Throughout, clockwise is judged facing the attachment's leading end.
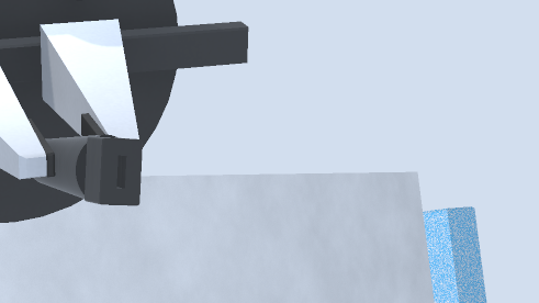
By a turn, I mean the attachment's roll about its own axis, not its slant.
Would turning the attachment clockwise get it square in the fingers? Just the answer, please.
no
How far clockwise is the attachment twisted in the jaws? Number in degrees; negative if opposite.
+9
